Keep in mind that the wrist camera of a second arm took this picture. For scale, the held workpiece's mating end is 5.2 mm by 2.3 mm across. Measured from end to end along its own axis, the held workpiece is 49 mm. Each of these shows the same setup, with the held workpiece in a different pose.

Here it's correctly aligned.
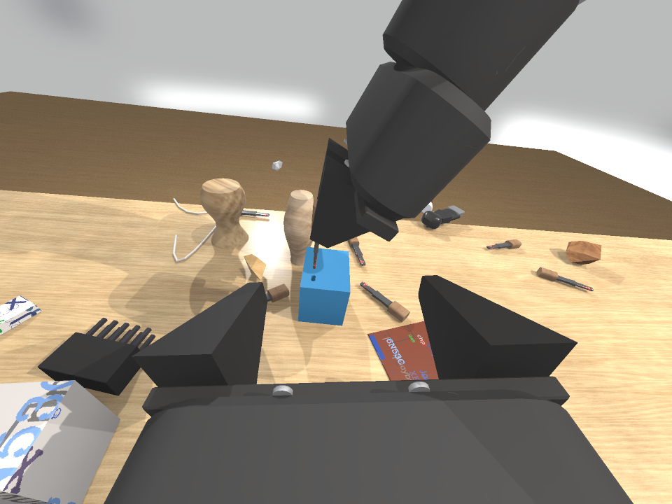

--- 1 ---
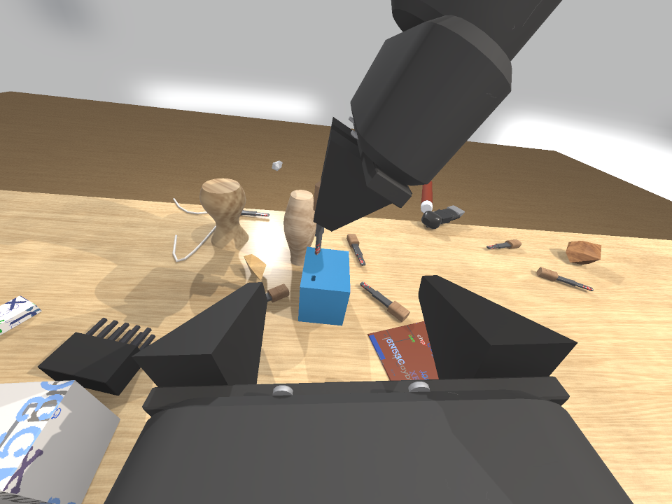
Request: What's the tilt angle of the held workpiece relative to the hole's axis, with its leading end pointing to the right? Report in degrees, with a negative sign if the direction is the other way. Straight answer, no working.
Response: 0
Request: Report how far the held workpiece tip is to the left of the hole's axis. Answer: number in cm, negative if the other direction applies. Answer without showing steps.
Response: -0.1
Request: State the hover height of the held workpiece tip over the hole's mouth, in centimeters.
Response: 2.2 cm

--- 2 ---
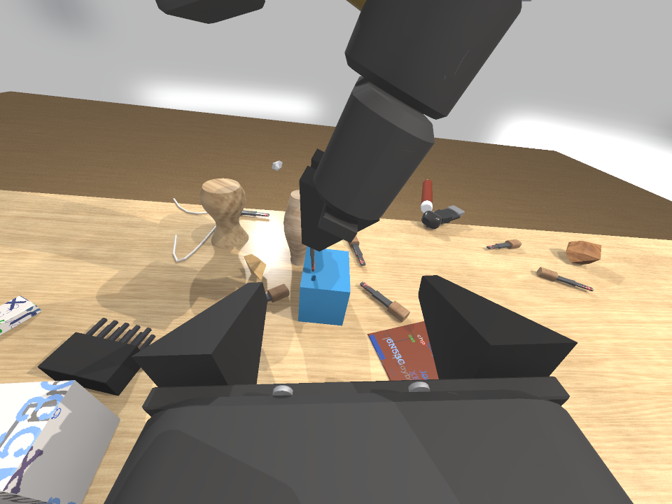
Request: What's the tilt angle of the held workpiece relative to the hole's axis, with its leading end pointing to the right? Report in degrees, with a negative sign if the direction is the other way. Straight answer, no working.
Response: 6
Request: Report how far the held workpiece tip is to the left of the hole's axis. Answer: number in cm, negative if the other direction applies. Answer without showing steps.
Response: 0.1
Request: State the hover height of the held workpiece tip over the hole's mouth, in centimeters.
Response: 0.3 cm

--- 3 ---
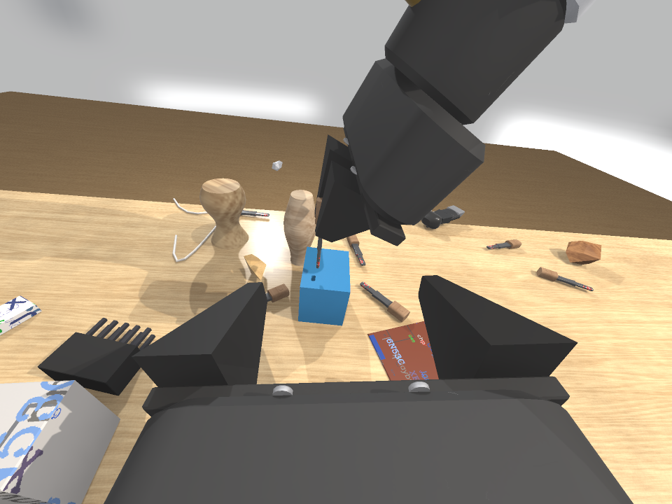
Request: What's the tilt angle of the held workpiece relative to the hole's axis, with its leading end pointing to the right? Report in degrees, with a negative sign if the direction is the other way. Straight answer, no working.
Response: 1
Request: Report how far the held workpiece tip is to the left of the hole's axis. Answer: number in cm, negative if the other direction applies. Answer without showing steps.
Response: -0.2
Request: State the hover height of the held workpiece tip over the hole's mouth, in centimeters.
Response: 0.8 cm

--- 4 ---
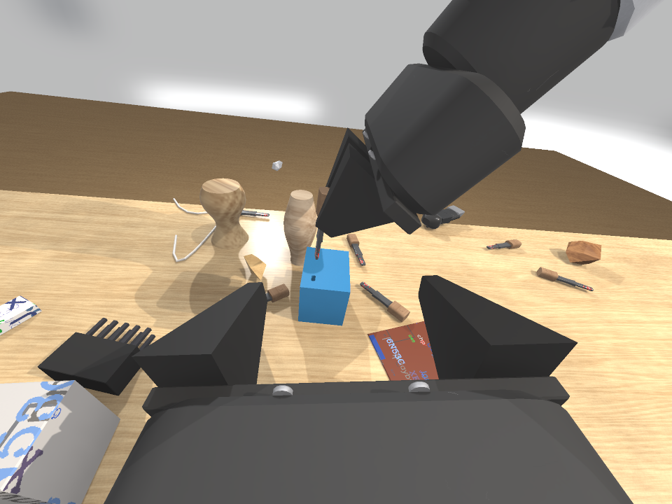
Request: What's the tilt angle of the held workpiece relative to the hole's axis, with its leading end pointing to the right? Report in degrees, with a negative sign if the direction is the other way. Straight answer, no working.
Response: -3
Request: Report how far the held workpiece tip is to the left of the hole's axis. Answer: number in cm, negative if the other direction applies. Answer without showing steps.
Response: -0.1
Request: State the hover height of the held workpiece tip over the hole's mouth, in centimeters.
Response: 1.8 cm

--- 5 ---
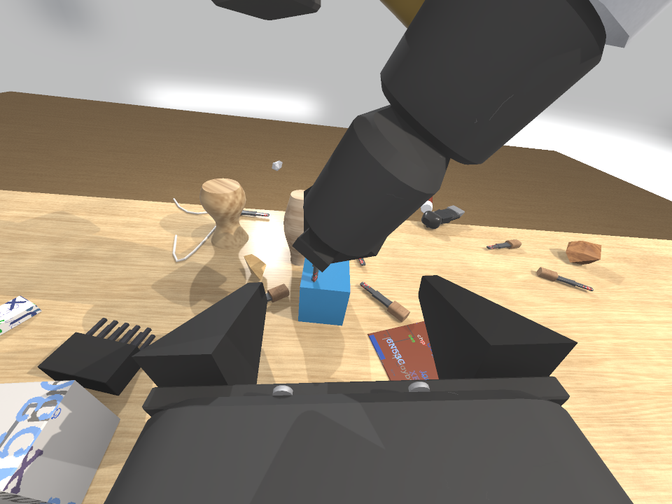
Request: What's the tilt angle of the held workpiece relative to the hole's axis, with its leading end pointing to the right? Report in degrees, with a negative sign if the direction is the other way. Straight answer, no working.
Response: 0
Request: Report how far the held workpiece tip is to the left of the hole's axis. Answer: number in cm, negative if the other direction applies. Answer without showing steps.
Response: -0.1
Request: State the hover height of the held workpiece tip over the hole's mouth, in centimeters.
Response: 0.0 cm

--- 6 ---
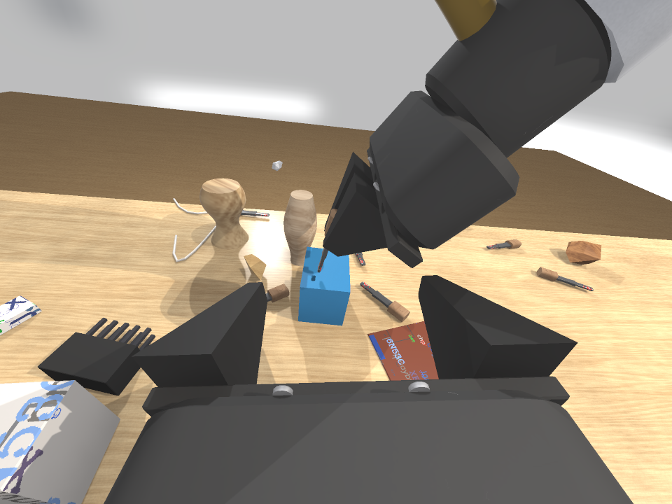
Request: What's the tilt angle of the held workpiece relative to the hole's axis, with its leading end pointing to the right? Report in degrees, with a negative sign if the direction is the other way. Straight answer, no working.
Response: -9
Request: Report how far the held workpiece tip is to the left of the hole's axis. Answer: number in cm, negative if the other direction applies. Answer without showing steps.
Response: -0.3
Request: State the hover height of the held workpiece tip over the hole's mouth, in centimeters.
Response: 0.5 cm

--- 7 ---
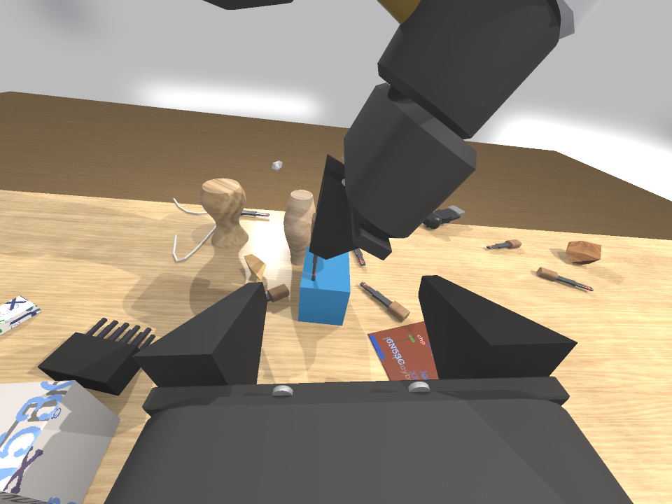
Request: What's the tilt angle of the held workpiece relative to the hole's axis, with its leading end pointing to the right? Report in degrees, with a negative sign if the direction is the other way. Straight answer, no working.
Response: 0
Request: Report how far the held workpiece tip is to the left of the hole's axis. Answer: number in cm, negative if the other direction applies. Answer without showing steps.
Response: 0.0
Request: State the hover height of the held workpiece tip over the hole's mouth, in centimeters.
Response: 0.2 cm
